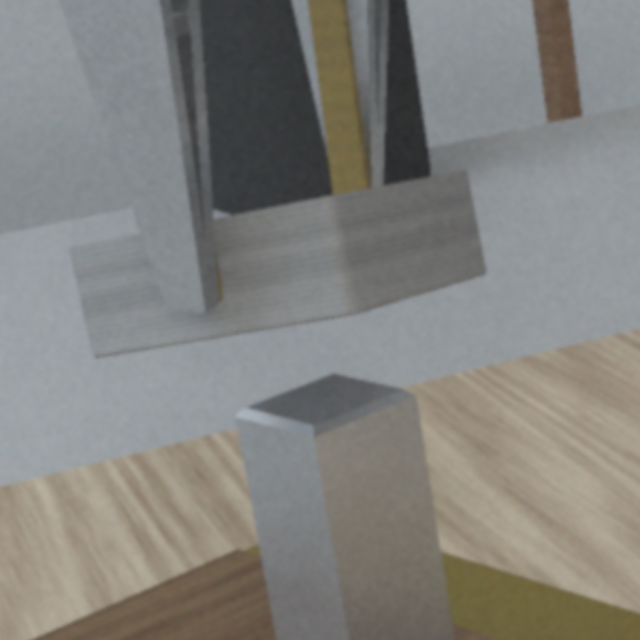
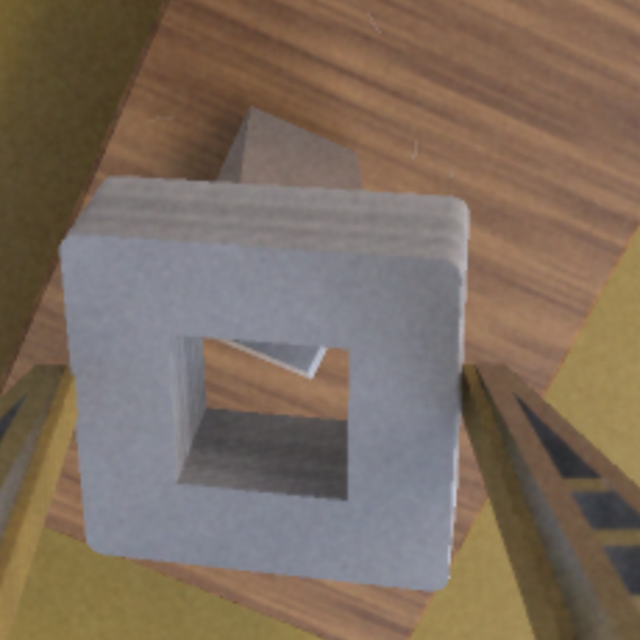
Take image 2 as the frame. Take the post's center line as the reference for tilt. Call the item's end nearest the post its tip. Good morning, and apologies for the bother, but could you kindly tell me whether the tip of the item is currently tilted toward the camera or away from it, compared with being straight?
Toward
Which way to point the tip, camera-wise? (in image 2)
Away from the camera.
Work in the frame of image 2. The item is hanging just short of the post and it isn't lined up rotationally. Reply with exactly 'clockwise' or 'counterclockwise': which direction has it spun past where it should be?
counterclockwise
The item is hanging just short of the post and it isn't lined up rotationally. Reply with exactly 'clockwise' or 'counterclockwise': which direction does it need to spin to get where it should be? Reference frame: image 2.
clockwise
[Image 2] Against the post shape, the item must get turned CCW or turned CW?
CW
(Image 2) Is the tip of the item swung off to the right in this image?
Yes.
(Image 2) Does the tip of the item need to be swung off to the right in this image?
No.
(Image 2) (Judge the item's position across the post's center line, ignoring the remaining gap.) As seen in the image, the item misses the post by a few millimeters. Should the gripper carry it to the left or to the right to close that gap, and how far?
To the left, 0.9 mm
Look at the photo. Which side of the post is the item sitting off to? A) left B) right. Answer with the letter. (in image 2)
B
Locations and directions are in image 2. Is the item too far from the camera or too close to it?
Too far from the camera, by 1.1 mm.
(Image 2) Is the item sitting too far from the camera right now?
Yes
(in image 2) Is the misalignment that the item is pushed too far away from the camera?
Yes
